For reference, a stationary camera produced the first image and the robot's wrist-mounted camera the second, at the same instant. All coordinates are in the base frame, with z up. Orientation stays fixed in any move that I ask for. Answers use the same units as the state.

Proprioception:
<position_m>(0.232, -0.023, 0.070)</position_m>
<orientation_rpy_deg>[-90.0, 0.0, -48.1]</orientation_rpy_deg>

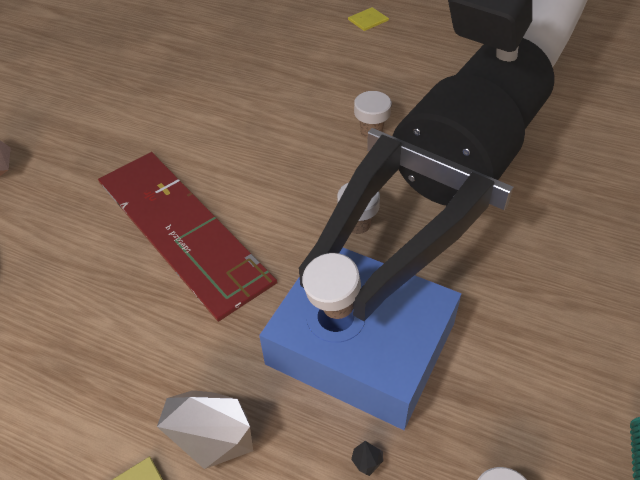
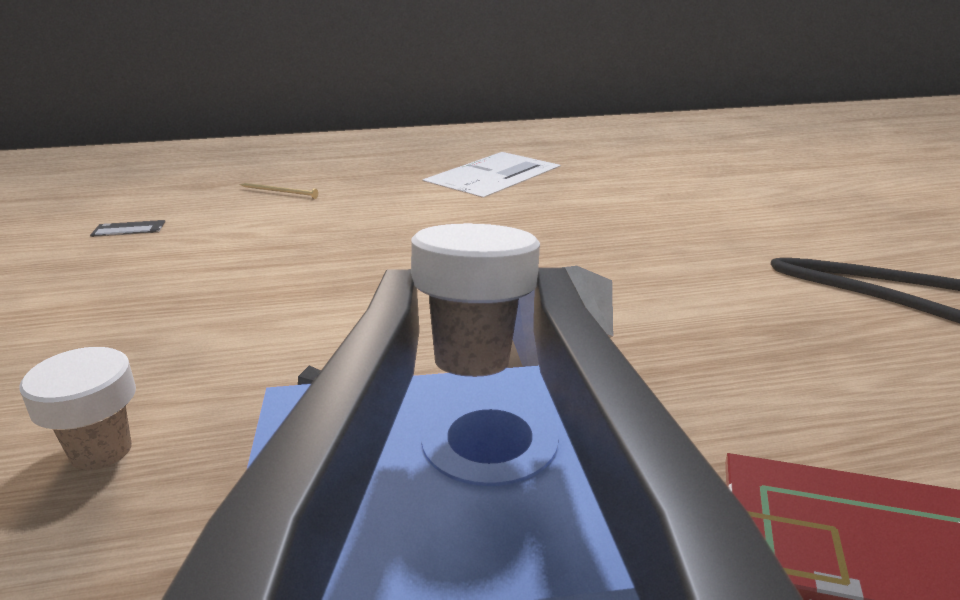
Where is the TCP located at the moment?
(0.232, -0.023, 0.070)

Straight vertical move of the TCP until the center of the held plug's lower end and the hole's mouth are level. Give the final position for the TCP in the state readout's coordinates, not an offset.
(0.232, -0.023, 0.050)

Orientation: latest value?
[-90.0, 0.0, -48.1]
